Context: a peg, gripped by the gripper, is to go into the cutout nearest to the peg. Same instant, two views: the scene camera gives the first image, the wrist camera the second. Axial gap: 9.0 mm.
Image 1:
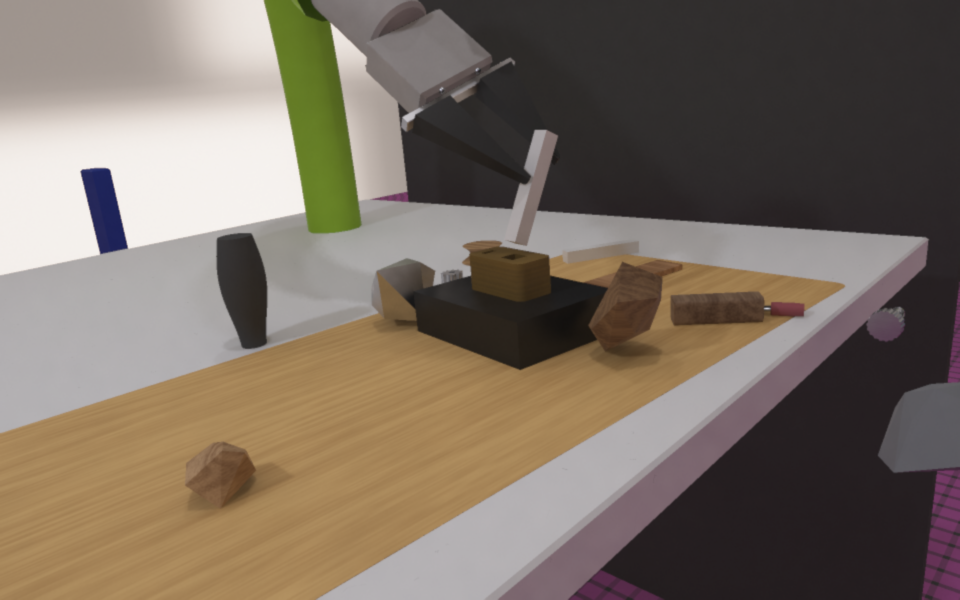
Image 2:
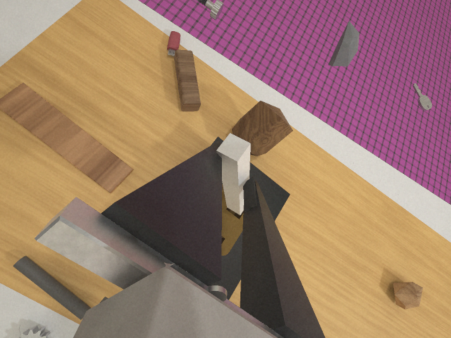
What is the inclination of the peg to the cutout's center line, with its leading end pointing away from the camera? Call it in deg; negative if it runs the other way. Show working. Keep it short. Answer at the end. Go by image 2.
Leading end at (237, 204)
50 mm back along its center line: (235, 173)
If it were straight, that would be at (268, 197)
The difference has a component of 22.2 px toward the camera
At about 1.67 px/mm, that's 22.2 / 1.67 = 13.3 mm
Its back end leans asin(13.3 / 50) = 15° that way, so its leading end points away from the camera
Final answer: 15
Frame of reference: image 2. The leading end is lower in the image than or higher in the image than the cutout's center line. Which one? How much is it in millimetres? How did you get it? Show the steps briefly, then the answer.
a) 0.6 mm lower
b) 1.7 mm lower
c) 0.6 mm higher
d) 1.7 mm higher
Leading end at (237, 204), cutout at (237, 207)
Gap along the axis ≈ 9.0 mm
Pushed straight in, it lands at (233, 205)
Its miss has a component of 2.3 px up in the image
Scale that way ≈ 1.32 px/mm
Offset = 2.3 / 1.32 = 1.7 mm
Final answer: d
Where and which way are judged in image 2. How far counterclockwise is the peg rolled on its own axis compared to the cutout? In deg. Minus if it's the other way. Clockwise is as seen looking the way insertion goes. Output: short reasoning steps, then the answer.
Across its leading end, its midline runs from (231, 201) to (244, 208)
Matched to the cutout, that would run from (231, 201) to (244, 208)
So it's rolled about 0°
Final answer: 0
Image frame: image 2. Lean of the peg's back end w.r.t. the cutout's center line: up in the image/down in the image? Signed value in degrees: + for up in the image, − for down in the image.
19
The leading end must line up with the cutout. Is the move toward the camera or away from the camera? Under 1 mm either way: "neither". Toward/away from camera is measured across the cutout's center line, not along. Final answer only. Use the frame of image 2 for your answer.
Away
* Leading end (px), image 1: (515, 242)
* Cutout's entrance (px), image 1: (513, 256)
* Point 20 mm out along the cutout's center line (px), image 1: (511, 227)
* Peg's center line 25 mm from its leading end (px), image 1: (525, 207)
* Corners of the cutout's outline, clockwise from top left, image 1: (500, 257), (514, 253), (527, 256), (512, 260)
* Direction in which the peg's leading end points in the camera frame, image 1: [-0.27, 0.96, 0.02]
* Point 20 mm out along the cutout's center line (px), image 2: (246, 205)
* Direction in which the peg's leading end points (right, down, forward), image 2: [0.06, 0.47, 0.88]
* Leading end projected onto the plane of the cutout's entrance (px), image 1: (516, 255)
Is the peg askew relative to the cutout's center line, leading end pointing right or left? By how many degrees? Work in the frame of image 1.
20° left
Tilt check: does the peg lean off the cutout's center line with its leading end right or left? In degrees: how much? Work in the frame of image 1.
20° left
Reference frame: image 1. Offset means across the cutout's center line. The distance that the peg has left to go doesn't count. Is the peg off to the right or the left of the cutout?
It's off to the right.
